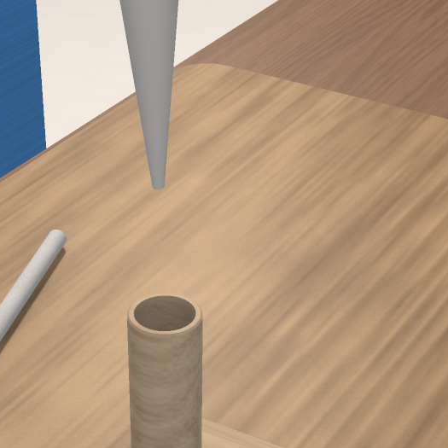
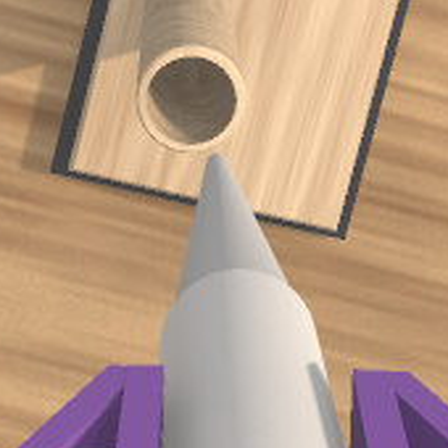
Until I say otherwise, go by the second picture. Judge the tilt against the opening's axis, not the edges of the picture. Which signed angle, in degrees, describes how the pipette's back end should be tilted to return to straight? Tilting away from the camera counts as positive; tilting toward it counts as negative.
+2°
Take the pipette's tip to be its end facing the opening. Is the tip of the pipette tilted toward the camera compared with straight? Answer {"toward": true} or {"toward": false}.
{"toward": false}
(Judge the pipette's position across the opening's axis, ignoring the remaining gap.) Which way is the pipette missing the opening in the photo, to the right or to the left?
It's missing it to the right.
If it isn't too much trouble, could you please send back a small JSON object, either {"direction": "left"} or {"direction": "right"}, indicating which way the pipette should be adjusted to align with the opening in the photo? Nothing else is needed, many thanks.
{"direction": "left"}
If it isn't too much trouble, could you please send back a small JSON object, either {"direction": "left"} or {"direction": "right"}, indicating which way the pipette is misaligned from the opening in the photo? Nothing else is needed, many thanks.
{"direction": "right"}
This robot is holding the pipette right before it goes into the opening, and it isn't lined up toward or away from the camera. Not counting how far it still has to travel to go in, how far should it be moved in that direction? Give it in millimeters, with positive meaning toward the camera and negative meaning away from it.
-2 mm
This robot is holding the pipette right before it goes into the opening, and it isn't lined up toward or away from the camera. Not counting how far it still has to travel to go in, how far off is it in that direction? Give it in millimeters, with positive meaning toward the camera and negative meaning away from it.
+2 mm
